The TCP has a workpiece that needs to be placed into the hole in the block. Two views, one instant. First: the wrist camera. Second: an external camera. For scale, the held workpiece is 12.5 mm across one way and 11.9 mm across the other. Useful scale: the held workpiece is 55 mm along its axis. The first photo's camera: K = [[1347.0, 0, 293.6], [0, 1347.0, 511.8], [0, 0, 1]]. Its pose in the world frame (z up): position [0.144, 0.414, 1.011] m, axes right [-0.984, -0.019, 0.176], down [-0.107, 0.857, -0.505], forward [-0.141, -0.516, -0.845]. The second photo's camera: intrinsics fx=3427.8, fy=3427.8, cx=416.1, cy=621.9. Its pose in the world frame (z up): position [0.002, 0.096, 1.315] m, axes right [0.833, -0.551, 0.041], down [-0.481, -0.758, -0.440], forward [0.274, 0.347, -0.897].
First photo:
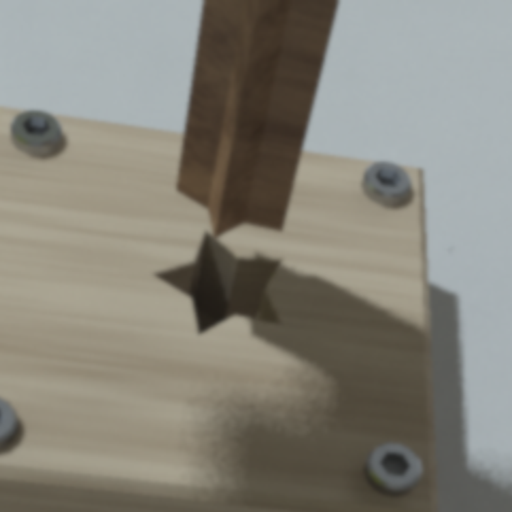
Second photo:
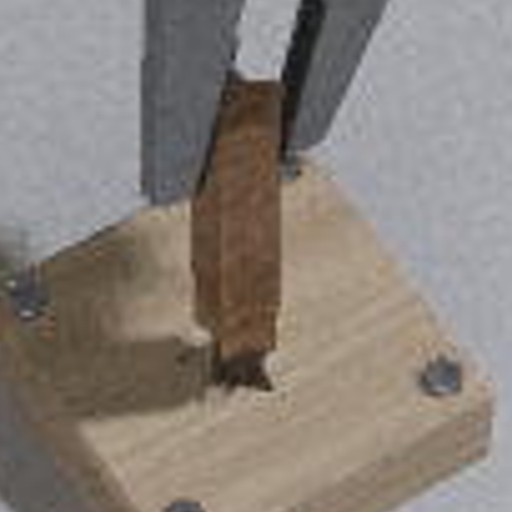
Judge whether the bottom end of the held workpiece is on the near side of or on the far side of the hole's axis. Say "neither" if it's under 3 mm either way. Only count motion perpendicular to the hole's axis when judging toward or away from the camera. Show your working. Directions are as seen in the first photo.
The first photo: tip at (235, 200), hole at (225, 283)
The second photo: tip at (240, 326), hole at (230, 359)
Let g be the gap along the axis, d the offset away from the first photo's camera, and s the offset to the right in the first photo
s ≈ -0.8 mm
In the first photo it looks 9.1 mm out along the axis: 0.65 g + 0.76 d = 9.1
In the second photo it looks 4.6 mm out along the axis: 0.51 g - 0.78 d - 0.37 s = 4.6
Solving: g = 11.6 mm, d = 2.1 mm
Answer: neither
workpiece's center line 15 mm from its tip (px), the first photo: (255, 96)
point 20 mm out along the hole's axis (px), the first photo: (250, 159)
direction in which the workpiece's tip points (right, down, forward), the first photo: [-0.18, 0.50, 0.85]
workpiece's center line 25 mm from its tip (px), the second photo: (239, 229)
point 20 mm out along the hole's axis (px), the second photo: (229, 285)
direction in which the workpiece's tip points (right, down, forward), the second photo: [-0.04, 0.44, 0.90]
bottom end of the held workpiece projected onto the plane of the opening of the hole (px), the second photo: (241, 368)
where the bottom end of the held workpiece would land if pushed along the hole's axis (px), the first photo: (221, 269)
